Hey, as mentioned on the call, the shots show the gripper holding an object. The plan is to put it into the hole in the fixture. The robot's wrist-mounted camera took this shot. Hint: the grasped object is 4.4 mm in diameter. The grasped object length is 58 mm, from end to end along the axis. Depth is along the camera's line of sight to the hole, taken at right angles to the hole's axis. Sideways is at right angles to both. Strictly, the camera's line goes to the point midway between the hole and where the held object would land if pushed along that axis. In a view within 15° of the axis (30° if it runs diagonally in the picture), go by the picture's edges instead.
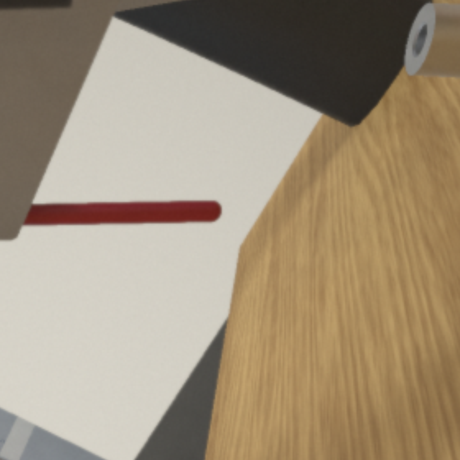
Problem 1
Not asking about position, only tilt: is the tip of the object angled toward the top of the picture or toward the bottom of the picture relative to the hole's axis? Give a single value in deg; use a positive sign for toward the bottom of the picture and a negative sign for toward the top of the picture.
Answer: -4
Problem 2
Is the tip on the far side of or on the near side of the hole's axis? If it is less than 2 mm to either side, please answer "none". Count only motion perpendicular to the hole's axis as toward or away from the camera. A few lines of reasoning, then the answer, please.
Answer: Tip at (221, 211), hole at (419, 39)
Gap along the axis ≈ 38.8 mm
Pushed straight in, it lands at (416, 223)
Its miss has a component of 40.9 px to the near side
Scale that way ≈ 1.88 px/mm
Offset = 40.9 / 1.88 = 21.8 mm
Final answer: Near side
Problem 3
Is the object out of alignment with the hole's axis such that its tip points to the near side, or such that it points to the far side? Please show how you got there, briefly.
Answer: If it were straight, the object would be seen about 80° from end-on
It's seen about 75° from end-on
Its rear end leans 80 - 75 = 5° to the near side, so its tip points to the far side
Final answer: Far side
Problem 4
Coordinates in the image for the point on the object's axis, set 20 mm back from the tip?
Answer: (124, 213)
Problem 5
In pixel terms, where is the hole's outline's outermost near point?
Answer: (425, 38)
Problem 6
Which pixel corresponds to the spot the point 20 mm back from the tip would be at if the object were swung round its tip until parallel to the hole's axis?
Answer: (123, 204)
